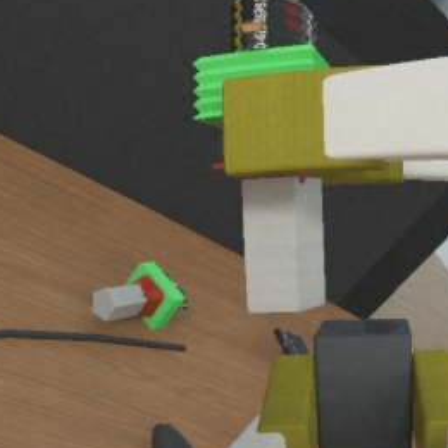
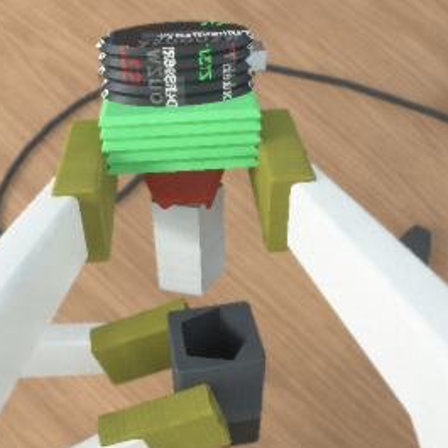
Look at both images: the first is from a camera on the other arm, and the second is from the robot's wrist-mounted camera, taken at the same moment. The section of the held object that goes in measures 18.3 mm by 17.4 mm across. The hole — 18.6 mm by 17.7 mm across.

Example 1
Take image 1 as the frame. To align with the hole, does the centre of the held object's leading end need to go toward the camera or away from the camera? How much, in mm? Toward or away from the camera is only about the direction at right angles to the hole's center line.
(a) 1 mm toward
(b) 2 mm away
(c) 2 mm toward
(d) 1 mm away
b

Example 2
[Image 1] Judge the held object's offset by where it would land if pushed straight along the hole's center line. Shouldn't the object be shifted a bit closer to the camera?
No

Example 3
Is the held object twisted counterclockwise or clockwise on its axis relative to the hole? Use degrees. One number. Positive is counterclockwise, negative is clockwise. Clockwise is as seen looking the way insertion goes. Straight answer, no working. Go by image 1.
-6

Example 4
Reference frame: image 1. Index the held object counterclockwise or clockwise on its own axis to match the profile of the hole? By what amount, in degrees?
6 deg counterclockwise

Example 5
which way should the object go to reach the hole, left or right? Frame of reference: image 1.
right

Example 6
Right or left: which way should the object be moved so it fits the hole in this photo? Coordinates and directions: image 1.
right
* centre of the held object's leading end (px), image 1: (282, 307)
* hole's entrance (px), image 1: (363, 326)
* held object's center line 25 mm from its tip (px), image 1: (278, 195)
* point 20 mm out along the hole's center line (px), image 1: (361, 239)
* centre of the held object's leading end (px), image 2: (188, 273)
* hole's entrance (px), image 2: (214, 334)
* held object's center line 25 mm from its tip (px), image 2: (184, 198)
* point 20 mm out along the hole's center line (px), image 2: (213, 277)
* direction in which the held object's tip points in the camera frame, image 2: [0.05, 0.87, 0.48]
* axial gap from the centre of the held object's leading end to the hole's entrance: 6 mm
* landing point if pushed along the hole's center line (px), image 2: (189, 288)
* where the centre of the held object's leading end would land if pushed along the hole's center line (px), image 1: (284, 331)

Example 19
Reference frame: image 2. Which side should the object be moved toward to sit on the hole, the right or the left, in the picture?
right
